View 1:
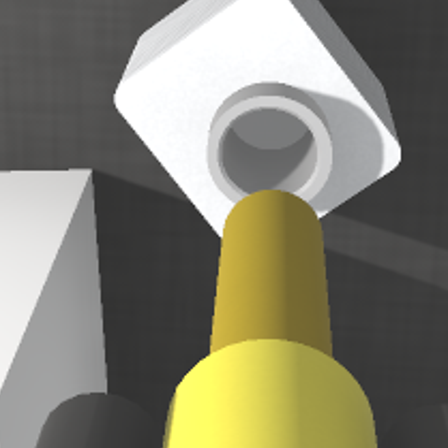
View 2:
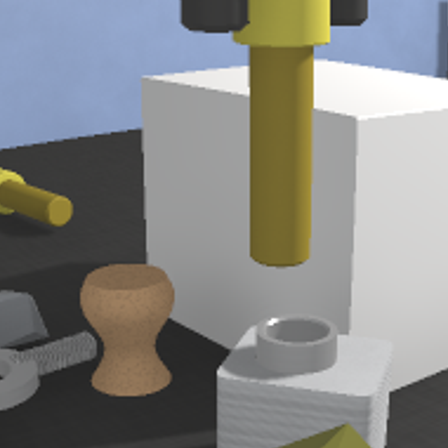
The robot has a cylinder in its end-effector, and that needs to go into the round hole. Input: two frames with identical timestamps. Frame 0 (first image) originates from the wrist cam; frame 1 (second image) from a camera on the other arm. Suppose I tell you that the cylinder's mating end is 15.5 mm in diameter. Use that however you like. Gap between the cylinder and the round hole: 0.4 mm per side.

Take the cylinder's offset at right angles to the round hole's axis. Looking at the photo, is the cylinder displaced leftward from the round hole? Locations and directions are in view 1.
No
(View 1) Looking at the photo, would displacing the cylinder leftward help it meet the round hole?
Yes
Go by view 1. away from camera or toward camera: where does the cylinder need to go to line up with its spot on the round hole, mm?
toward camera, 6.5 mm
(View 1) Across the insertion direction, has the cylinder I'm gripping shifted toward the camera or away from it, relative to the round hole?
It has shifted away from the camera.
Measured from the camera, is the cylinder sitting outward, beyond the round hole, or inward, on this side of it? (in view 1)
Outward
